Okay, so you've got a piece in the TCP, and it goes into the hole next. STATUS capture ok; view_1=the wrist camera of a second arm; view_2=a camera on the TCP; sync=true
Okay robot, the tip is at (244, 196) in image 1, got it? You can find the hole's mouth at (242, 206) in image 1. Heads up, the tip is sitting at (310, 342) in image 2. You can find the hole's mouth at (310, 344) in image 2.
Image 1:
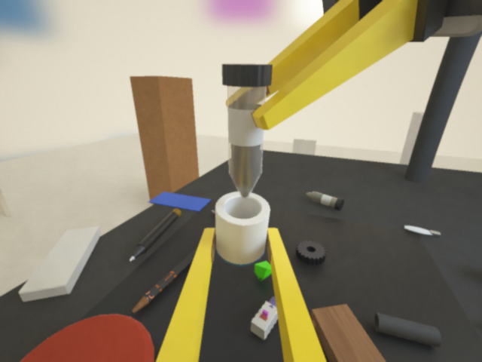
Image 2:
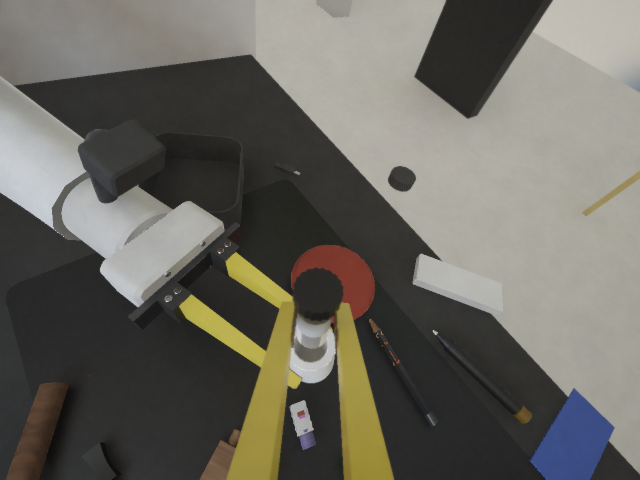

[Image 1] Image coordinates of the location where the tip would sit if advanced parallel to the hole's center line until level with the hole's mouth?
(244, 205)
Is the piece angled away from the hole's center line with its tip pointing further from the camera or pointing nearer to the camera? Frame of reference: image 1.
Nearer
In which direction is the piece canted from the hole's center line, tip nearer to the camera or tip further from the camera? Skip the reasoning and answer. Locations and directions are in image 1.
Nearer
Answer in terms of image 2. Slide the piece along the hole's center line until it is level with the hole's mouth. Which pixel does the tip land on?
(310, 345)
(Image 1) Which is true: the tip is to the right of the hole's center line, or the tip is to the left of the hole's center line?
Right
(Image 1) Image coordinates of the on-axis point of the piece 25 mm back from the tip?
(245, 157)
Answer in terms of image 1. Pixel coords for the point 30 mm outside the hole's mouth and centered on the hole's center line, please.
(245, 162)
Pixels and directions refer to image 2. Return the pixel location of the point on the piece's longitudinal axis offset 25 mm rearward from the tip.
(312, 327)
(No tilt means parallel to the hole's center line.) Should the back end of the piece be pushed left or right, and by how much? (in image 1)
Right, 2°
